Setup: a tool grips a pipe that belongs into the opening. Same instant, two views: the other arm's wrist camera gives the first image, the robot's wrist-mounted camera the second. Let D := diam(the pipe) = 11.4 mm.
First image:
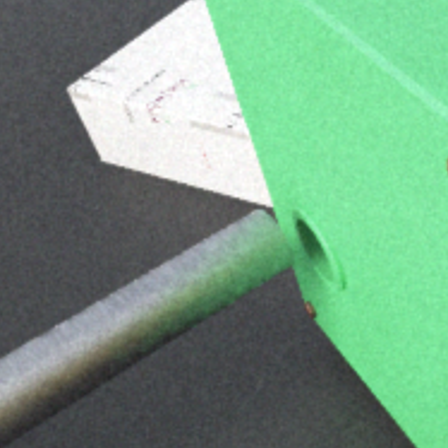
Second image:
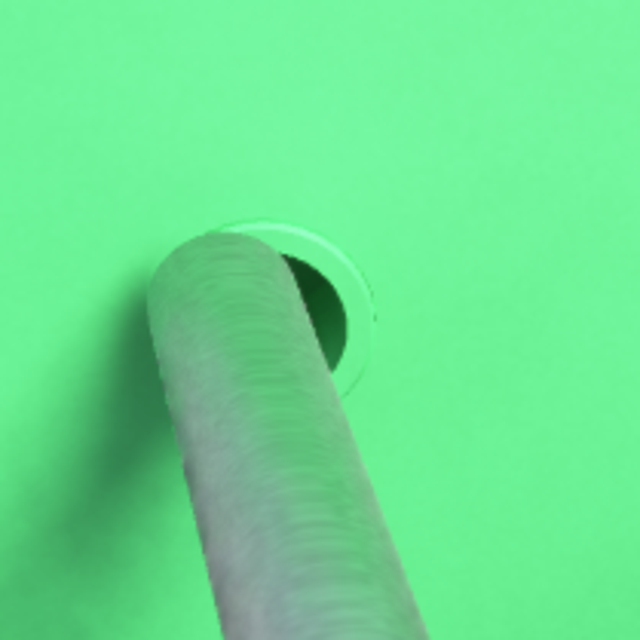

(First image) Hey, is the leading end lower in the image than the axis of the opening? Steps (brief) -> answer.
Leading end at (275, 237), opening at (315, 250)
Gap along the axis ≈ 5.3 mm
Pushed straight in, it lands at (302, 224)
Its miss has a component of 29.6 px toward the top of the picture
Scale that way ≈ 5.63 px/mm
Offset = 29.6 / 5.63 = 5.3 mm
=> no
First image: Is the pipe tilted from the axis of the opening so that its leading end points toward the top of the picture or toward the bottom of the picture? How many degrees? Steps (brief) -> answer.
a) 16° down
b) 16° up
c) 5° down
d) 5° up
Leading end at (275, 237)
30 mm back along its center line: (115, 334)
If it were straight, that would be at (105, 319)
The difference has a component of 17.6 px toward the bottom of the picture
At about 6.33 px/mm, that's 17.6 / 6.33 = 2.8 mm
Its tail end leans asin(2.8 / 30) = 5° that way, so its leading end points toward the top of the picture
=> d
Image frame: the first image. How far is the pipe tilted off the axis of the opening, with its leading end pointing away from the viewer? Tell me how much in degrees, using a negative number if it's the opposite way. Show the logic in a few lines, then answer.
If it were straight, the pipe would be seen about 80° from end-on
It's seen about 74° from end-on
Its tail end leans 80 - 74 = 6° toward the viewer, so its leading end points away from the viewer
=> 6
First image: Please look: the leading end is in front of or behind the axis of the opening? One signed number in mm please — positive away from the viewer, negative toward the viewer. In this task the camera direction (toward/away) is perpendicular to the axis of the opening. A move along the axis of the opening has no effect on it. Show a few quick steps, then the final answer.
The first image: leading end at (275, 237), opening at (315, 250)
The second image: leading end at (222, 302), opening at (264, 329)
Let g be the gap along the axis, d the offset away from the first image's camera, and s the offset downward in the first image
s ≈ -5.3 mm
In the first image it looks 5.0 mm out along the axis: 0.98 g + 0.21 d = 5.0
In the second image it looks -3.2 mm across the axis (right is positive): -0.72 d + 0.7 s = -3.2
Solving: g = 5.3 mm, d = -0.7 mm
=> -0.7
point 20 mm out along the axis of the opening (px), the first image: (210, 303)
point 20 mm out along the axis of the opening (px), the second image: (260, 437)
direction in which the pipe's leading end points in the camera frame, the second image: [-0.19, -0.41, 0.89]
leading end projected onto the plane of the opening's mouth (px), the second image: (224, 277)
